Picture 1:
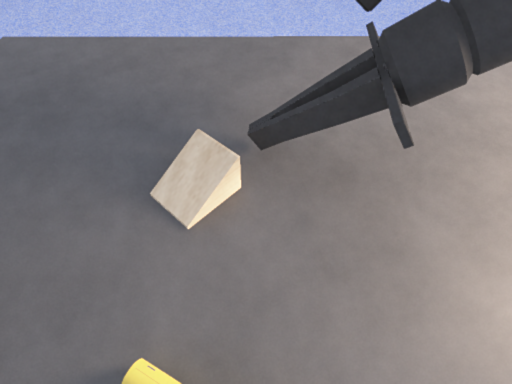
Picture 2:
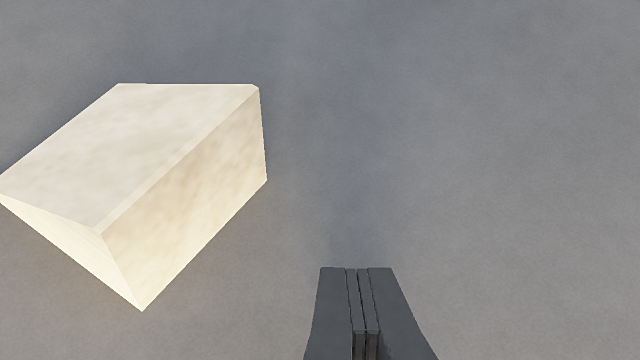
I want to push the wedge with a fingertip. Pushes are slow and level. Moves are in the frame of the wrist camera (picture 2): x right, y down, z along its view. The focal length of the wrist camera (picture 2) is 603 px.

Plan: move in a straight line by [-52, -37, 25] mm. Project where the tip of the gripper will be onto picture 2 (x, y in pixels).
[144, 146]

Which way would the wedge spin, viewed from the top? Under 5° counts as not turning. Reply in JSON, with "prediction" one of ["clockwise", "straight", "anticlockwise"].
{"prediction": "anticlockwise"}
